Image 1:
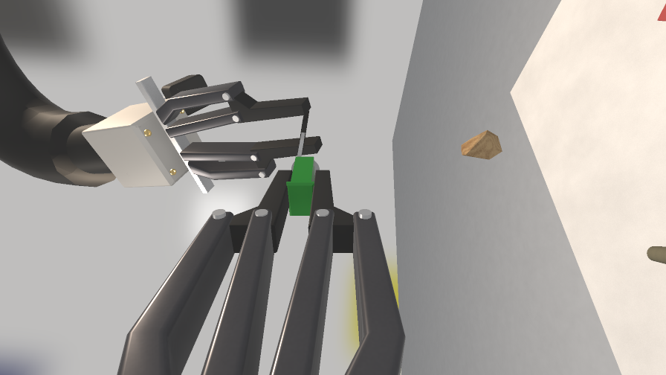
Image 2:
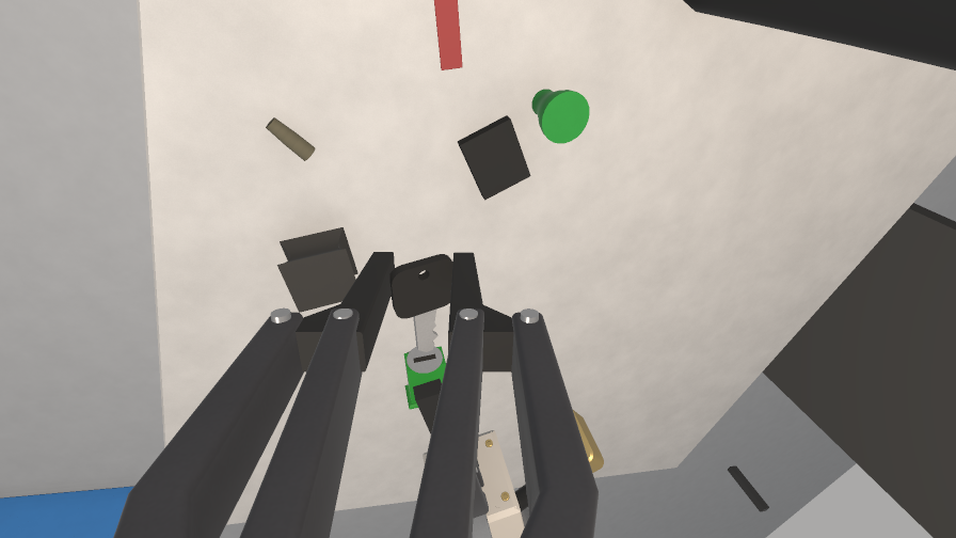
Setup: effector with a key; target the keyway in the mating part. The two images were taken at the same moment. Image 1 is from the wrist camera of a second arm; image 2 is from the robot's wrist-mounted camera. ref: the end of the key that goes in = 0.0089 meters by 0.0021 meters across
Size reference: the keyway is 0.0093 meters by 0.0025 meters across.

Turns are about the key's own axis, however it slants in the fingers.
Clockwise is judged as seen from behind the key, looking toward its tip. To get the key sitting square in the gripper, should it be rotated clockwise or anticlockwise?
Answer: clockwise

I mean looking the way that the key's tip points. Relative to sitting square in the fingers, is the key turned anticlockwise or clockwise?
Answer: anticlockwise

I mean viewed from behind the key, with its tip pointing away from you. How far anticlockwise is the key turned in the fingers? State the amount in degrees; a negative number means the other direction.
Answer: 25
